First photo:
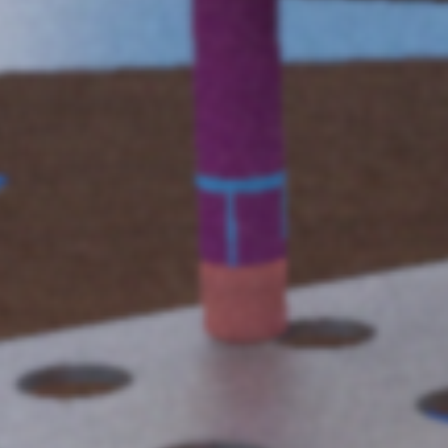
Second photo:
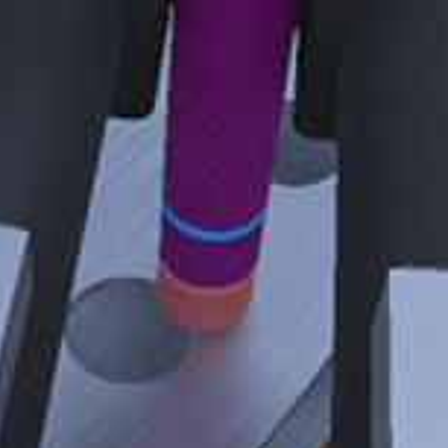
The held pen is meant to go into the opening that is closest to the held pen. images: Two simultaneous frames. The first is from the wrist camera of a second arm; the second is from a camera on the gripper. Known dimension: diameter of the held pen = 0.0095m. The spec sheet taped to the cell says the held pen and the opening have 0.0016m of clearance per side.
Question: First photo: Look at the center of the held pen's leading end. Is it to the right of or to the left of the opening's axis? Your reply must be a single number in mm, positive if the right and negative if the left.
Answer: -8.4

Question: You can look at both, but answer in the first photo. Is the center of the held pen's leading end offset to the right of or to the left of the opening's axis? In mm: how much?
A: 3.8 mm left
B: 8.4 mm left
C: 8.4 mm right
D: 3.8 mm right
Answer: B
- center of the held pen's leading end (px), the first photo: (245, 335)
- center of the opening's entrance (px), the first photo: (320, 333)
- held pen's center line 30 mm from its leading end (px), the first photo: (237, 68)
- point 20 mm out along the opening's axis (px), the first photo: (317, 158)
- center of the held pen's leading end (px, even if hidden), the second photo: (203, 296)
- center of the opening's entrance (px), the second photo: (128, 328)
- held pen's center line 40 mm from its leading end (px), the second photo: (233, 27)
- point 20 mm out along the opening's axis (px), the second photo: (130, 216)
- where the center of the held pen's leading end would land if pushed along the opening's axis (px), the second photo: (203, 297)
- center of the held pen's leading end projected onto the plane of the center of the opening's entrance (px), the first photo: (245, 336)

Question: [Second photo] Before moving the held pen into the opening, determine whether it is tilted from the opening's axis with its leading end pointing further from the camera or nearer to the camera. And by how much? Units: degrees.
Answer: 0 deg
